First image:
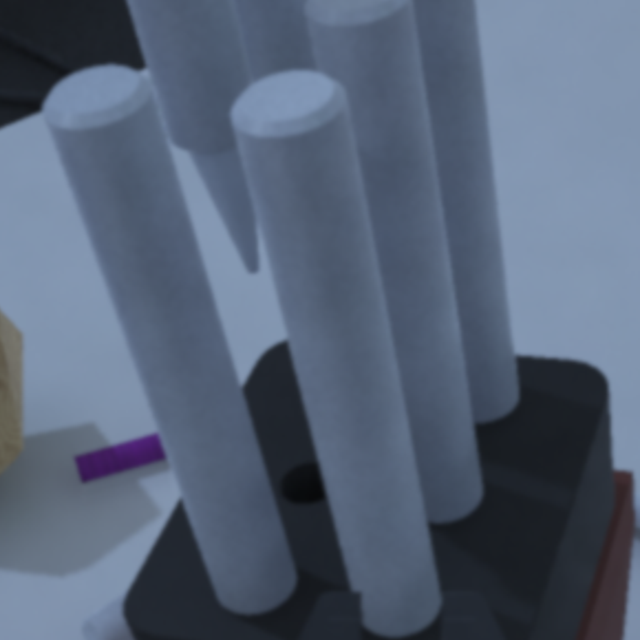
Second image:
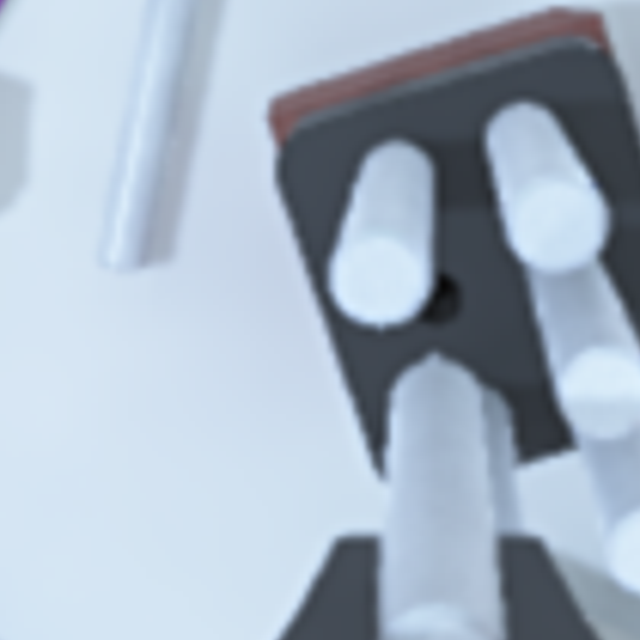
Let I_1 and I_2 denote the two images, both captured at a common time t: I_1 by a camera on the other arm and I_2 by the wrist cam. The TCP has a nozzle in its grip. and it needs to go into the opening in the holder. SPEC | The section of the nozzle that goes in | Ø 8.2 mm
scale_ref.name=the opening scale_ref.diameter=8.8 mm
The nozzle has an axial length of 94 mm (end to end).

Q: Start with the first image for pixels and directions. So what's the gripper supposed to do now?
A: It's lined up and straight, so guide it straight in.
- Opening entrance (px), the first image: (309, 483)
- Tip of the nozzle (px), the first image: (253, 270)
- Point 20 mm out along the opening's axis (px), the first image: (280, 377)
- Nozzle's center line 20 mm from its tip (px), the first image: (215, 129)
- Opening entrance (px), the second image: (436, 299)
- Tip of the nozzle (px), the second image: (436, 359)
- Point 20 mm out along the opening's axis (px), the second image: (436, 329)
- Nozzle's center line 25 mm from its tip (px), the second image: (436, 414)
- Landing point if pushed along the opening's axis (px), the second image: (436, 297)
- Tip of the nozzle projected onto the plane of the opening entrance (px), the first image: (309, 482)
